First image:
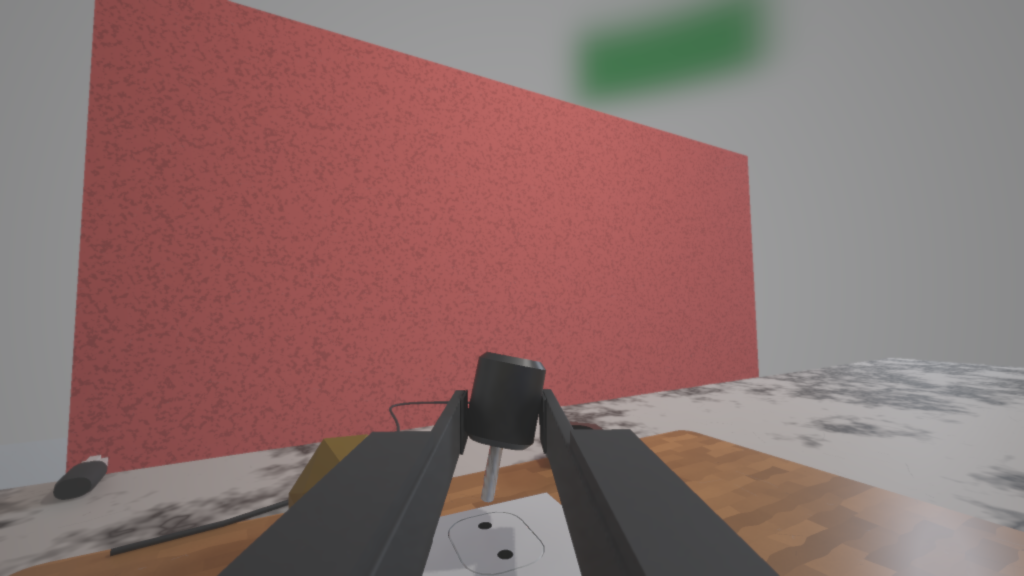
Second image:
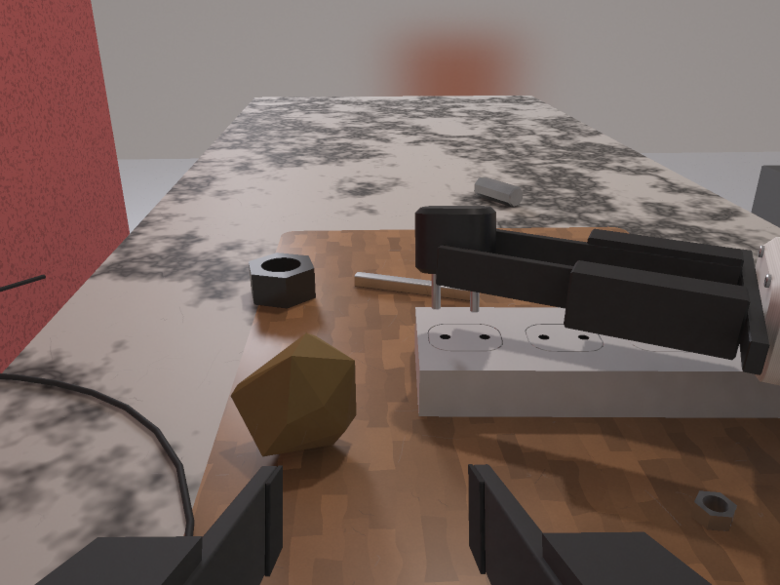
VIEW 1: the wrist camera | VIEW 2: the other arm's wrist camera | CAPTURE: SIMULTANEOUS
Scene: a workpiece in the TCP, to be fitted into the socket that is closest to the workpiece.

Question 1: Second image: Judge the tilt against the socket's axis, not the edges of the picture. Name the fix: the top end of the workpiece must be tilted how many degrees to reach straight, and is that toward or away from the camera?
13.0 degrees toward the camera
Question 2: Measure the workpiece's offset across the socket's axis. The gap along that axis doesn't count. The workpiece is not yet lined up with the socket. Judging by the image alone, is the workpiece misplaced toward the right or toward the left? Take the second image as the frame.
Toward the left
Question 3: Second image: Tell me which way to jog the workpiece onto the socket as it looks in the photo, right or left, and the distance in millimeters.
Right, 5 millimeters
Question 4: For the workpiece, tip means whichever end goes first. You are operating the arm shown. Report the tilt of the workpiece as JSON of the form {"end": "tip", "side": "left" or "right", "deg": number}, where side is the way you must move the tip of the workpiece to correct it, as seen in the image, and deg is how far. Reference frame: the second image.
{"end": "tip", "side": "left", "deg": 2.5}
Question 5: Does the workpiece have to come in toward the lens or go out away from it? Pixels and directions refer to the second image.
out
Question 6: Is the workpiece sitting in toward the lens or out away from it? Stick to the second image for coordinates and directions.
in
